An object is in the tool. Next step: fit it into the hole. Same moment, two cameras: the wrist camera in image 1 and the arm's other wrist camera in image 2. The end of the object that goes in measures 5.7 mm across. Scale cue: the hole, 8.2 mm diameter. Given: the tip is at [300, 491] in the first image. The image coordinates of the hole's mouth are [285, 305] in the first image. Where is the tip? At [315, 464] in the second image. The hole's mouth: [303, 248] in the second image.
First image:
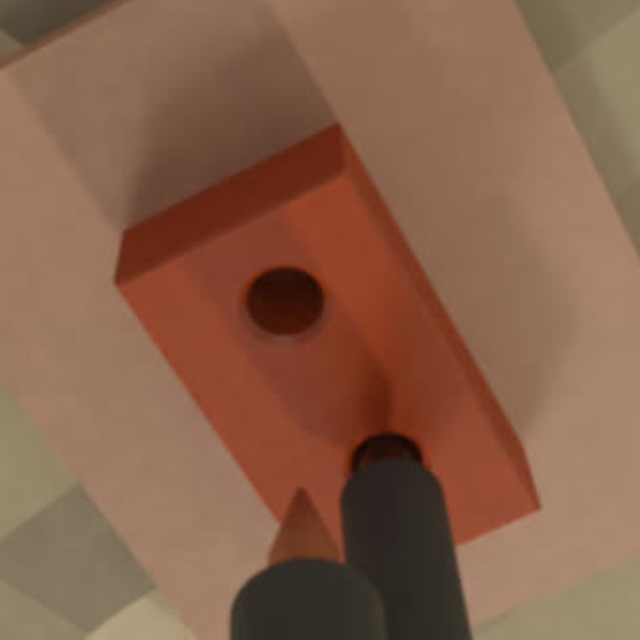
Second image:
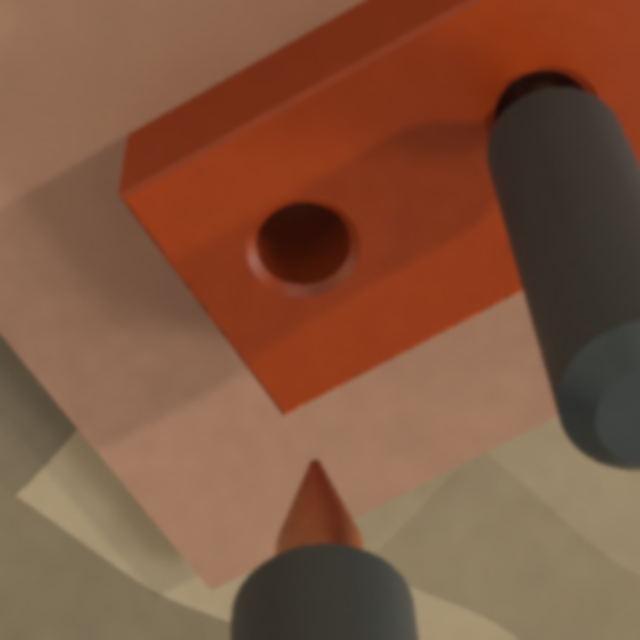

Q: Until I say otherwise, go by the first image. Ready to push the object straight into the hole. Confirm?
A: Yes. It's lined up and straight, so push it straight in.
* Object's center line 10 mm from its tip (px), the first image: [304, 573]
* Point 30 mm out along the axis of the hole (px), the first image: [291, 486]
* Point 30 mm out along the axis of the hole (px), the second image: [315, 466]
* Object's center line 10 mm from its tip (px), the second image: [320, 562]
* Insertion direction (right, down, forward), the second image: [-0.05, -0.41, 0.91]
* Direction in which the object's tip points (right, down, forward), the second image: [-0.05, -0.41, 0.91]
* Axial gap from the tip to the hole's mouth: 30.7 mm
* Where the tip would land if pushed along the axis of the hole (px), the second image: [303, 241]
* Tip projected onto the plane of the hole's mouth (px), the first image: [292, 305]

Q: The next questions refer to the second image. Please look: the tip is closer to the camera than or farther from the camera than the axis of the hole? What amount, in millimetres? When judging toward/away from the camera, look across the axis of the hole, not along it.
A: 0.7 mm closer

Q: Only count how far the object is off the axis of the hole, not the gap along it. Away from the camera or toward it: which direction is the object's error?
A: Toward the camera.
